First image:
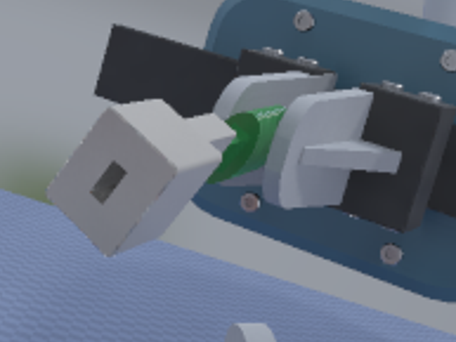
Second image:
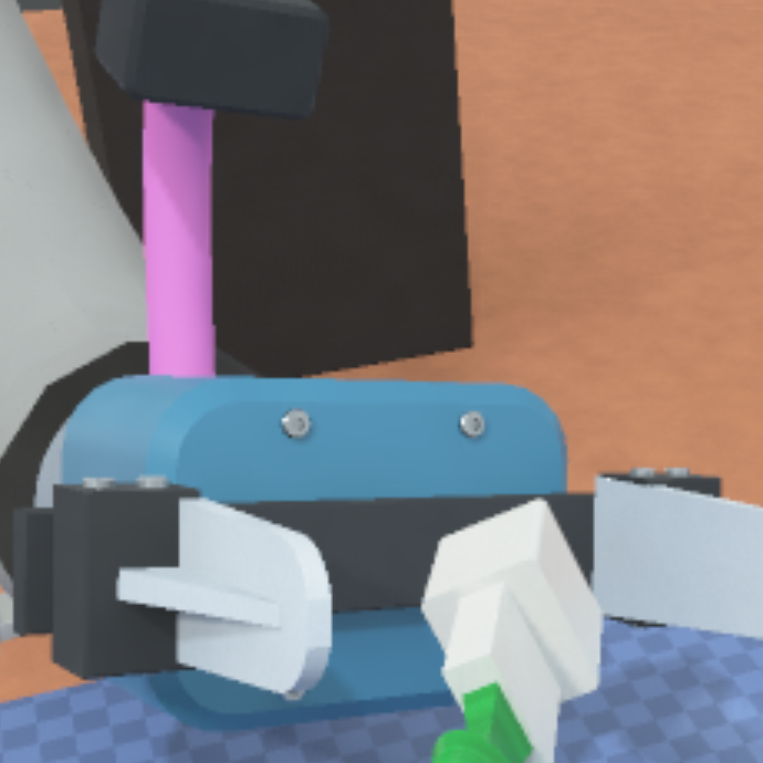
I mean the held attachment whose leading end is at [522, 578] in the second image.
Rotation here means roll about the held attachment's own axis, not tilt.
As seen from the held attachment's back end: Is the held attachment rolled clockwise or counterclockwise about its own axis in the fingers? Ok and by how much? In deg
Counterclockwise, 24 degrees
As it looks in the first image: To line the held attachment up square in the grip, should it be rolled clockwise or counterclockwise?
Counterclockwise
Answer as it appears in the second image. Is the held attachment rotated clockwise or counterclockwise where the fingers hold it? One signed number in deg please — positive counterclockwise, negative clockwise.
24
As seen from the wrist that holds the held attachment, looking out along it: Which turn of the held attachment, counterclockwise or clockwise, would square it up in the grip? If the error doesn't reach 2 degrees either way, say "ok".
Clockwise
